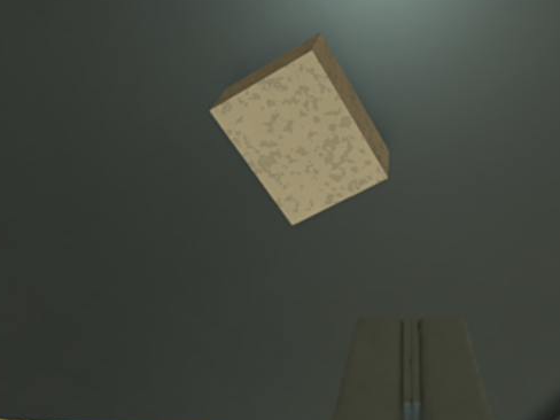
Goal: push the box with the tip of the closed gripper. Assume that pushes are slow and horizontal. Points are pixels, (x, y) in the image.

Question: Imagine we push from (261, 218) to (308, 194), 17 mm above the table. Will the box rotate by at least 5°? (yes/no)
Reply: yes
